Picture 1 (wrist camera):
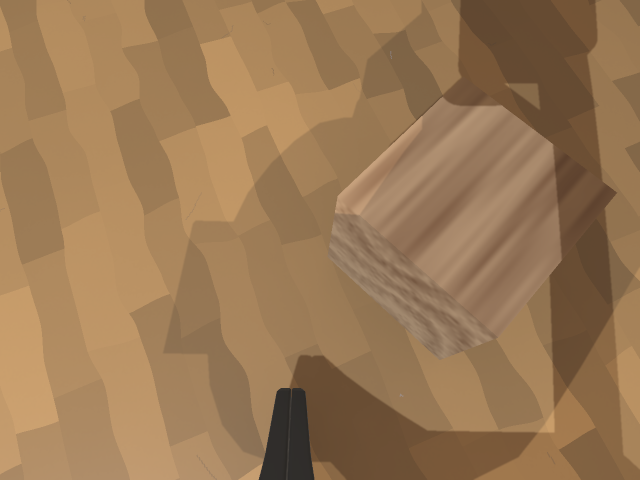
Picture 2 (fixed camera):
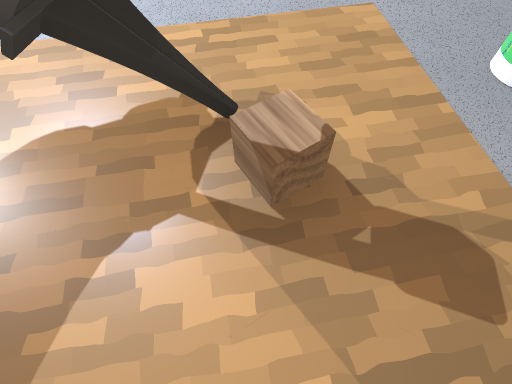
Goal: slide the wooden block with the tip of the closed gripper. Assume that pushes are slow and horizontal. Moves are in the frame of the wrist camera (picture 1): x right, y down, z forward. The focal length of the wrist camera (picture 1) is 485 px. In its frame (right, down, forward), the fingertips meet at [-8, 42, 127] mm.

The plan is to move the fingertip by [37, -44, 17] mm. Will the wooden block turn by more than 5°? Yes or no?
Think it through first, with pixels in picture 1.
The push goes from [291, 401] to [418, 235].
In picture 1, it goes mostly up.
The center of mass is at [450, 229]. Projected to the push's height, it's at [435, 248].
The push's line passes left of the center of mass.
Pushing up, left of the center of mass, turns it clockwise.
Answer: Yes

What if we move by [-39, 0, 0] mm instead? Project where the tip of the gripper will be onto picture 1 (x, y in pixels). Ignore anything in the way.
[143, 401]
